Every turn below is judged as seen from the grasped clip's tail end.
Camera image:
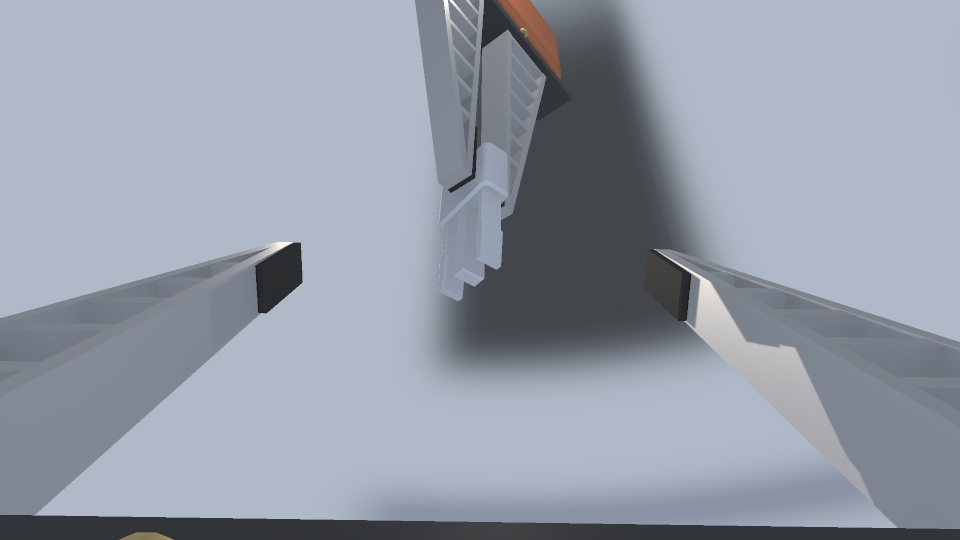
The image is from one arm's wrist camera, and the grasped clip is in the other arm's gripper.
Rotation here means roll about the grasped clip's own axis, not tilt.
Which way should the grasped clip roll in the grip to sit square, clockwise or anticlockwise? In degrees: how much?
Anticlockwise, 14°
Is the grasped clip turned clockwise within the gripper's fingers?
Yes
